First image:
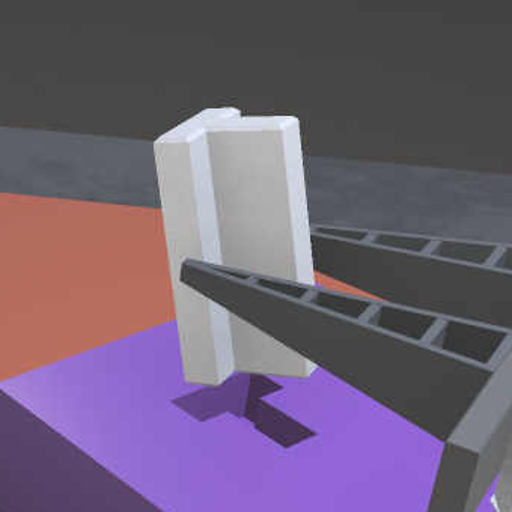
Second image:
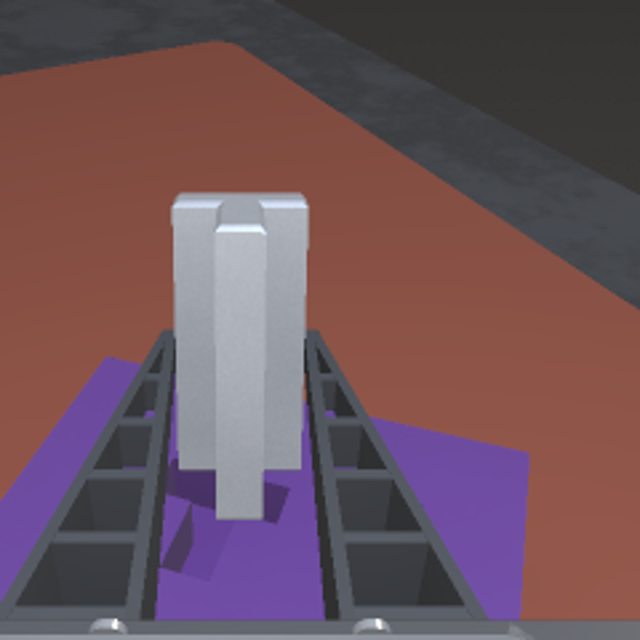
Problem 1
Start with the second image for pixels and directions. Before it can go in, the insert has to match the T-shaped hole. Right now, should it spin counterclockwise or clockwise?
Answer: clockwise
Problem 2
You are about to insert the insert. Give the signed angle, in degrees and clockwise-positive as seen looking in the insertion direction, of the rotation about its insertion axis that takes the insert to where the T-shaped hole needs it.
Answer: +19°
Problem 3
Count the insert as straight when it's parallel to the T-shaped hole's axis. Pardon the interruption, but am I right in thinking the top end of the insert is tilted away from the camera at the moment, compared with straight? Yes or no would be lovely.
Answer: Yes
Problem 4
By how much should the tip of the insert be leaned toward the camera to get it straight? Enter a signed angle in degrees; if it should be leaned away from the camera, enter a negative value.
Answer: -16°
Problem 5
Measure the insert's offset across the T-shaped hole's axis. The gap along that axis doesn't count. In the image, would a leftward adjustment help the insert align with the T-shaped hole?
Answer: Yes
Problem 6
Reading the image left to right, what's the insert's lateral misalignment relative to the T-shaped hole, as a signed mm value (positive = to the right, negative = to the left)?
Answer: +7 mm
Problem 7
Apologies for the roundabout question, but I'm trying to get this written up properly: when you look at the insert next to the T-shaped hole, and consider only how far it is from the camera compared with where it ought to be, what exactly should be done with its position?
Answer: Move it closer to the camera
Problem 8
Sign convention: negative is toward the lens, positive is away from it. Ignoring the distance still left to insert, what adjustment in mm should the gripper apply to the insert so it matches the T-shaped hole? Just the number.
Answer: -3
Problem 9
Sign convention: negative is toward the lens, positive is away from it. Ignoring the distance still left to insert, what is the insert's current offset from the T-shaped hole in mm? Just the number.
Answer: 3
